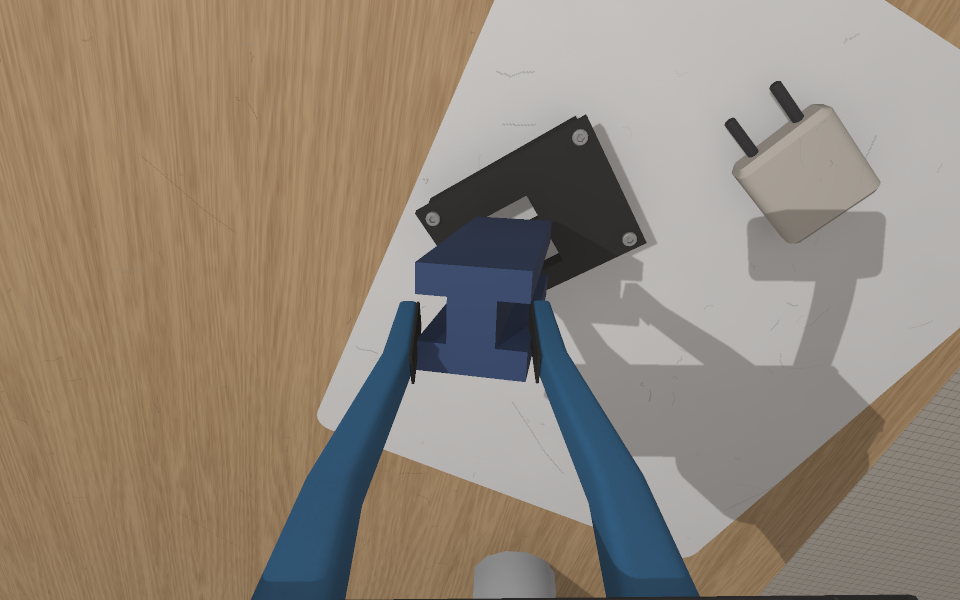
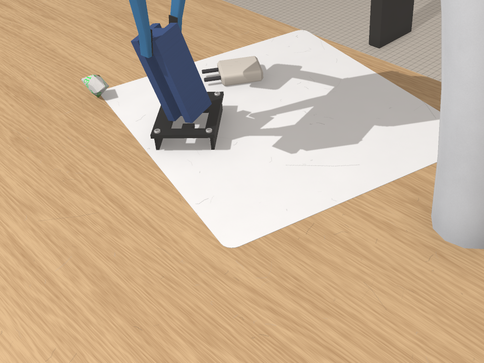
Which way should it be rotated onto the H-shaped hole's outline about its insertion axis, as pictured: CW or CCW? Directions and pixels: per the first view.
CCW
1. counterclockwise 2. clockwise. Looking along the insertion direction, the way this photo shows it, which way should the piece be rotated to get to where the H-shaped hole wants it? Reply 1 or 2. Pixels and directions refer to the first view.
1
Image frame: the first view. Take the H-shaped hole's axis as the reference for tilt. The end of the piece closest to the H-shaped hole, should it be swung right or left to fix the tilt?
It should be swung left.
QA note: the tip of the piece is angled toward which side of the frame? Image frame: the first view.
Right
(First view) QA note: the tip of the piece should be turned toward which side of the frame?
Left
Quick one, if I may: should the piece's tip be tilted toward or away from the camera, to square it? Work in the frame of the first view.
Toward
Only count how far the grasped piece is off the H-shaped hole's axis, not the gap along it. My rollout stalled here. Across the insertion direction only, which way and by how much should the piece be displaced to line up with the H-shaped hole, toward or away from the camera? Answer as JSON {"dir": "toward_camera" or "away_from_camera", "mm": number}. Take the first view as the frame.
{"dir": "toward_camera", "mm": 0.8}
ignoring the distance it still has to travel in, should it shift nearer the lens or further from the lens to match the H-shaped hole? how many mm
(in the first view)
nearer the lens, 0.8 mm
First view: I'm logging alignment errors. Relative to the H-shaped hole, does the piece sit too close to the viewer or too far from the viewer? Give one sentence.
It sits too far from the viewer.
